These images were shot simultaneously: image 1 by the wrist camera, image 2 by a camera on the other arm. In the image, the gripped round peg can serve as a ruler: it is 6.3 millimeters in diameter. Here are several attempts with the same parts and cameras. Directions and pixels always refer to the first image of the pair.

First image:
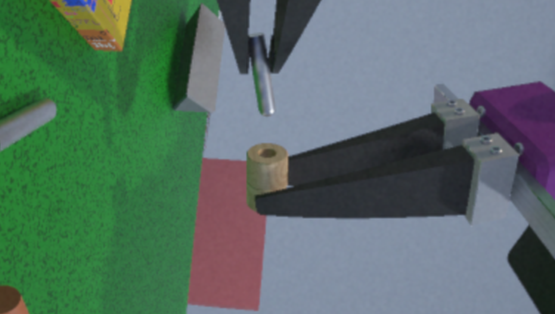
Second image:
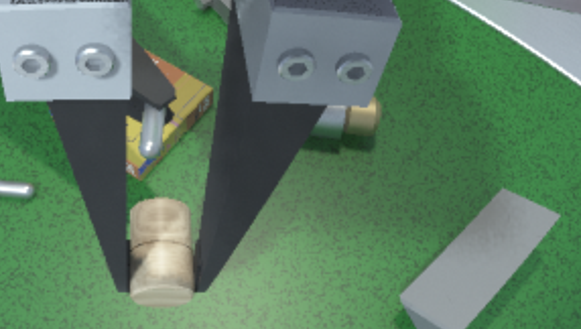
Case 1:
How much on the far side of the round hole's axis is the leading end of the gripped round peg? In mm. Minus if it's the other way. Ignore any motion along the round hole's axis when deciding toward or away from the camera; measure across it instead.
-2.8
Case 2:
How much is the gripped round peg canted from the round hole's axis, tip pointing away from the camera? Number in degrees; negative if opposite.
-6
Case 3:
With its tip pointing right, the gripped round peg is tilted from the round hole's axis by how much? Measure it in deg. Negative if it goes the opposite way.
9
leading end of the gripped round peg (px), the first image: [268, 116]
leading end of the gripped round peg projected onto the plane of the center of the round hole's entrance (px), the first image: [267, 156]

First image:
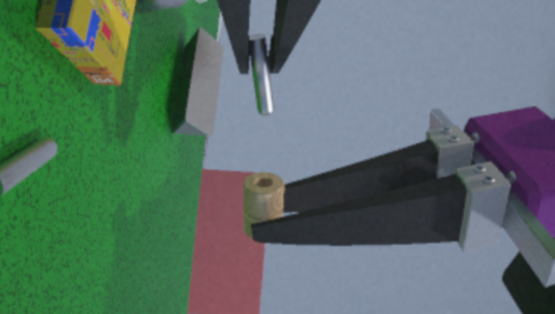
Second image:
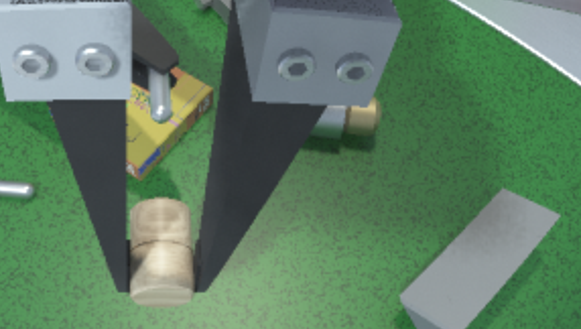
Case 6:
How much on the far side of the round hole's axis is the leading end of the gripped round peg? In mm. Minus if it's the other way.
1.1
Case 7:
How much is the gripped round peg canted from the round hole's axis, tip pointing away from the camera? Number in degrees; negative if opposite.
2
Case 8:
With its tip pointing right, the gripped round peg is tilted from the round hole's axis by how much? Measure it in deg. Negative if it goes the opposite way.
7
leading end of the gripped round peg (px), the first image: [266, 115]
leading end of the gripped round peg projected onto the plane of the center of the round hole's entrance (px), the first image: [265, 180]
